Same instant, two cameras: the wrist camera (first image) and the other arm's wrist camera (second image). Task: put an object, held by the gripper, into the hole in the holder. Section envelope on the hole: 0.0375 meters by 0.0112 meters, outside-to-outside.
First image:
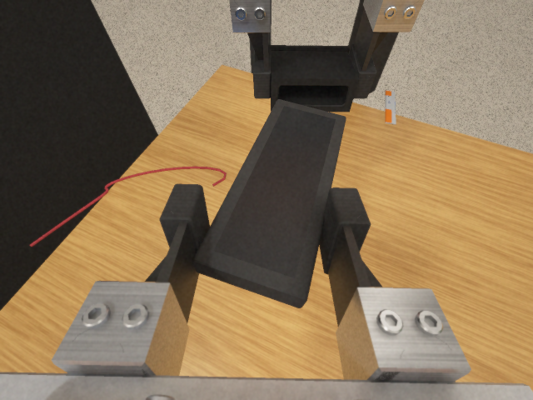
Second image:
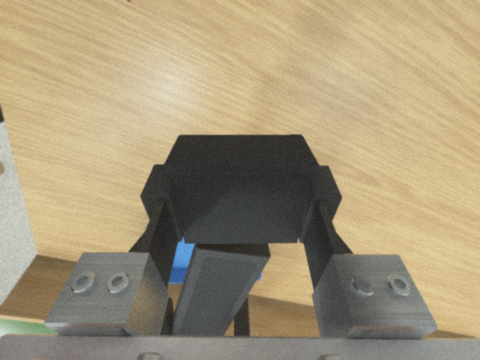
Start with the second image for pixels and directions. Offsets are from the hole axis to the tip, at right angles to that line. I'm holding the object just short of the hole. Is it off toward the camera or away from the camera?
It's off away from the camera.
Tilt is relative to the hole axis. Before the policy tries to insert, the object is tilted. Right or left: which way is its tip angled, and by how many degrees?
Right, 17 degrees
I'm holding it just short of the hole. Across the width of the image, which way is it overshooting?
To the left.
